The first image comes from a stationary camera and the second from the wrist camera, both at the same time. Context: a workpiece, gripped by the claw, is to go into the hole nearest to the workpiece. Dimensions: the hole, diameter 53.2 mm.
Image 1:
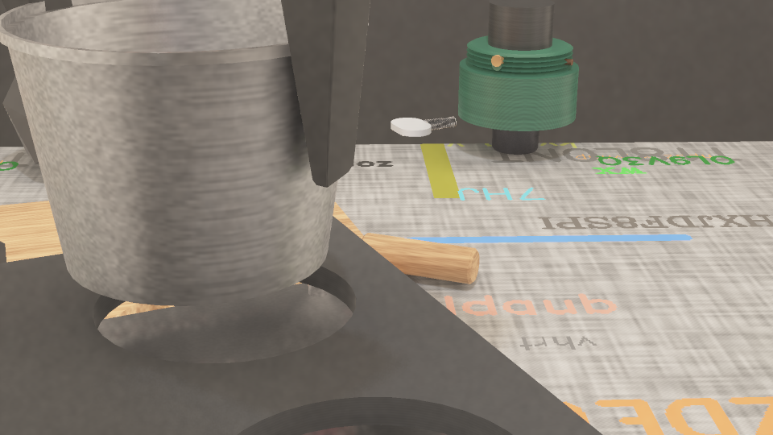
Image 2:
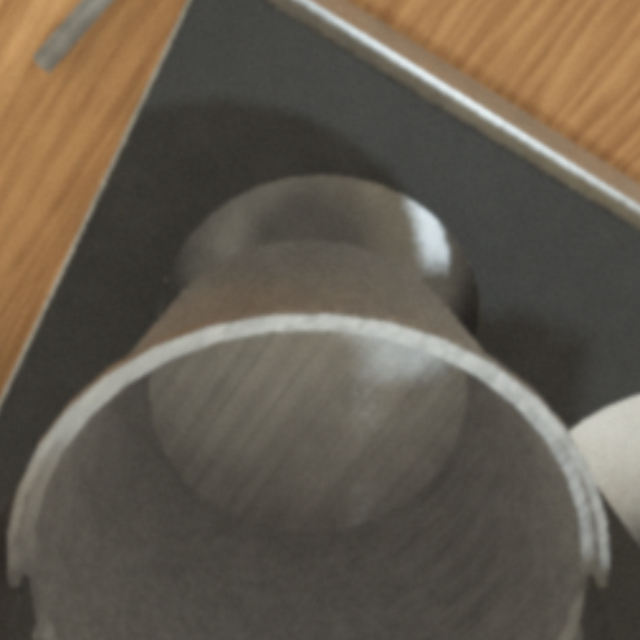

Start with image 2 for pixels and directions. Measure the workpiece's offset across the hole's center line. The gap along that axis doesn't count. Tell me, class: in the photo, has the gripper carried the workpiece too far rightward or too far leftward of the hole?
It has carried it too far leftward.

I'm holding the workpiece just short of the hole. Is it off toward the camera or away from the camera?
It's off away from the camera.

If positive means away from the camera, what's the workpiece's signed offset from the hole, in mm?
+4.9 mm
